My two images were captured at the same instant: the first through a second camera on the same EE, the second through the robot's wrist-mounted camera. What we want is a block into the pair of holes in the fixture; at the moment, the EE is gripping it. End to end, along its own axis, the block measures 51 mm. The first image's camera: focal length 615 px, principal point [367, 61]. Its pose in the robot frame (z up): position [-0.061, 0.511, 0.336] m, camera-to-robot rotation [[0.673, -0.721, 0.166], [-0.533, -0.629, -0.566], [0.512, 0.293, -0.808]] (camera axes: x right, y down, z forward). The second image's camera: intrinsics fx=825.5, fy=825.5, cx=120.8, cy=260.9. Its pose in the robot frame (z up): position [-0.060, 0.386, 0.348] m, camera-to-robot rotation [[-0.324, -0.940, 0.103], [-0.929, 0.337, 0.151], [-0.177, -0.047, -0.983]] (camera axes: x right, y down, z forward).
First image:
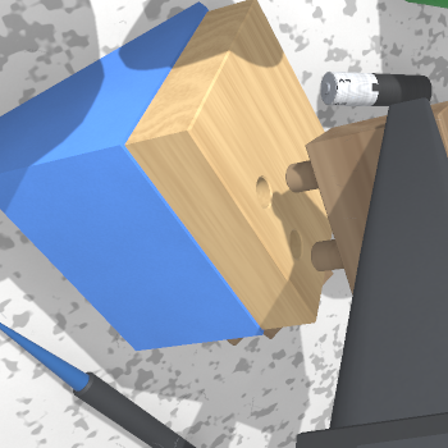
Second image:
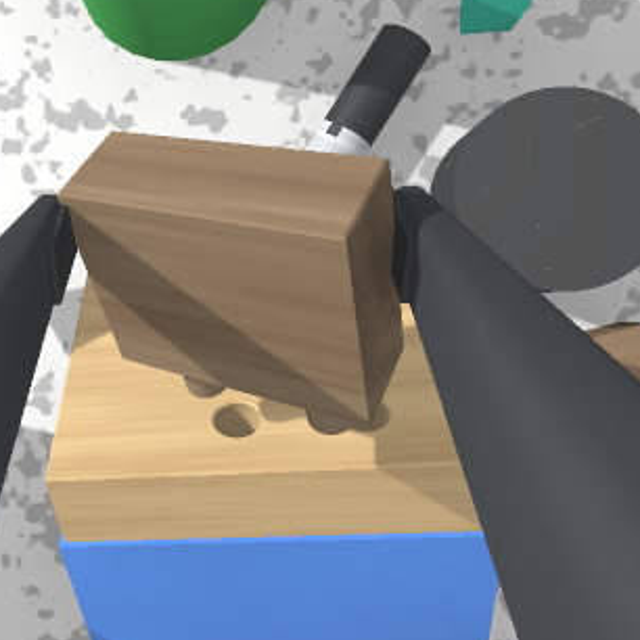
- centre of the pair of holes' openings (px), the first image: [281, 219]

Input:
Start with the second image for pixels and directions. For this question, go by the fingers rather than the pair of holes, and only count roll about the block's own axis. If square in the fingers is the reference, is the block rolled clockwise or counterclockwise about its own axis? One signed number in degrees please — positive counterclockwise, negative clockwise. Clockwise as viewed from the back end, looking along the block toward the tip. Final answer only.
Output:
-26
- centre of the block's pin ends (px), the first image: [305, 217]
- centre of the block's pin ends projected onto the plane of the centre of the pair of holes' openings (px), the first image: [268, 224]
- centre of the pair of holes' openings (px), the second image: [300, 415]
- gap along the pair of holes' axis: 1.19 cm

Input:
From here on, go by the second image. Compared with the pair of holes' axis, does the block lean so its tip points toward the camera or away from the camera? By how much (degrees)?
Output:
away, 6°

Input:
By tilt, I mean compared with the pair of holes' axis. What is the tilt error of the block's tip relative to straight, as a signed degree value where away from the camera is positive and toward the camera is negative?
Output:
+6°
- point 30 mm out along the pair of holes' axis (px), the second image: [292, 293]

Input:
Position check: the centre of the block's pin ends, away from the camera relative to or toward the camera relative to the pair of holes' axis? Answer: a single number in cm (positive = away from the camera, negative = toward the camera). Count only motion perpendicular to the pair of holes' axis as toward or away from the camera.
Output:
-0.70

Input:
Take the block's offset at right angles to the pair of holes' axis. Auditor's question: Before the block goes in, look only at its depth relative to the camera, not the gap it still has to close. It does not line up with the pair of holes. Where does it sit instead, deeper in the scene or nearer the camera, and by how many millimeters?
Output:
Nearer the camera, 7.0 mm

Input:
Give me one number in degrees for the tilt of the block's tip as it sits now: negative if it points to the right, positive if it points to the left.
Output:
-5°

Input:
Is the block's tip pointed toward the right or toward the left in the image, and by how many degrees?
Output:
Toward the right, 5°

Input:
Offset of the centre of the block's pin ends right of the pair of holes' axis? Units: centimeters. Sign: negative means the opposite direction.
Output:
-0.57
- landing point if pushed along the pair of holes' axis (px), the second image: [271, 444]
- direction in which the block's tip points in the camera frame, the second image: [0.27, 0.72, 0.63]
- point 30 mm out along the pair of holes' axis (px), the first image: [372, 202]

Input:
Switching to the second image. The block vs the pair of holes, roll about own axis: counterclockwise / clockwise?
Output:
clockwise

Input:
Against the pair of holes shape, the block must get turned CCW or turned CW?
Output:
CCW
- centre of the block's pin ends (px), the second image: [267, 399]
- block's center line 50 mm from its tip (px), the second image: [212, 179]
